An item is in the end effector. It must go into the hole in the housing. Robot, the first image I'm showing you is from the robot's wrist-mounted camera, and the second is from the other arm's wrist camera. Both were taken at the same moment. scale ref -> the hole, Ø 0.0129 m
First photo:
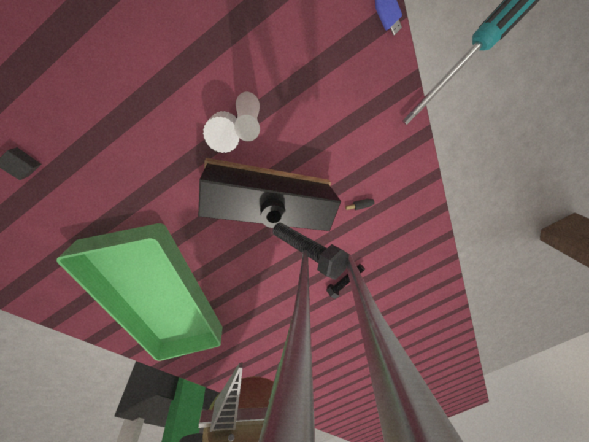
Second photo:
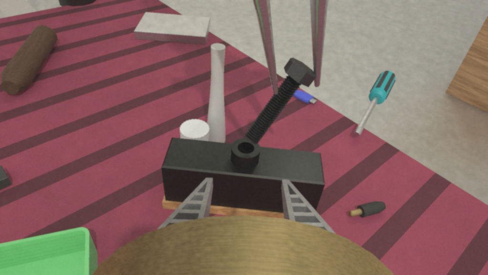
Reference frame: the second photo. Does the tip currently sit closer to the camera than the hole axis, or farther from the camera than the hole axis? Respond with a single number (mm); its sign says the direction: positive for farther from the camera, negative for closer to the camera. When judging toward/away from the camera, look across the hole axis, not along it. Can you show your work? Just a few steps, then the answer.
The second photo: tip at (251, 139), hole at (245, 147)
The first photo: tip at (278, 229), hole at (273, 216)
Let g be the gap along the axis, d the offset away from the second photo's camera, and s the offset to the right in the second photo
s ≈ 3.1 mm
In the second photo it looks 6.8 mm out along the axis: 0.73 g + 0.69 d - 0.01 s = 6.8
In the first photo it looks 10.4 mm out along the axis: 0.53 g - 0.8 d + 0.3 s = 10.4
Solving: g = 12.6 mm, d = -3.5 mm
=> -3.5

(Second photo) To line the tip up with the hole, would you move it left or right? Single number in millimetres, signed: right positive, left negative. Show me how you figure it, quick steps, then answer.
Tip at (251, 139), hole at (245, 147)
Gap along the axis ≈ 12.6 mm
Pushed straight in, it lands at (249, 151)
Its miss has a component of 4.1 px right
Scale that way ≈ 1.32 px/mm
Offset = 4.1 / 1.32 = 3.1 mm
=> -3.1

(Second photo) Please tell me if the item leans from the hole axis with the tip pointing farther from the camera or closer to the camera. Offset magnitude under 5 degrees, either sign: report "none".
closer

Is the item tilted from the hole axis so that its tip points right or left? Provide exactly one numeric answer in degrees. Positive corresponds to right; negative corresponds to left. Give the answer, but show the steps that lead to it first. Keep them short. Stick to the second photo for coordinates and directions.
Tip at (251, 139)
50 mm back along its center line: (291, 83)
If it were straight, that would be at (258, 80)
The difference has a component of 34.6 px right
At about 1.53 px/mm, that's 34.6 / 1.53 = 22.6 mm
Its tail end leans asin(22.6 / 50) = 27° that way, so its tip points left
=> -27
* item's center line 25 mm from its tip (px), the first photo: (298, 240)
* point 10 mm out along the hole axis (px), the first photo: (275, 223)
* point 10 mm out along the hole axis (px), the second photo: (247, 138)
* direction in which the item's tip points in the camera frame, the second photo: [-0.53, 0.74, 0.41]
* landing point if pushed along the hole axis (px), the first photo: (276, 220)
